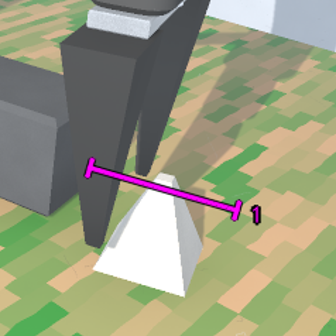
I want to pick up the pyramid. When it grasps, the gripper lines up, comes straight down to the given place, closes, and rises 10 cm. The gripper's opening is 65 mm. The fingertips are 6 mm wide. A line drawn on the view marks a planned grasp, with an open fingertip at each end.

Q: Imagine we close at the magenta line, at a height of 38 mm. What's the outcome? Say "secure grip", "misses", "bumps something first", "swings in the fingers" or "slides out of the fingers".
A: secure grip
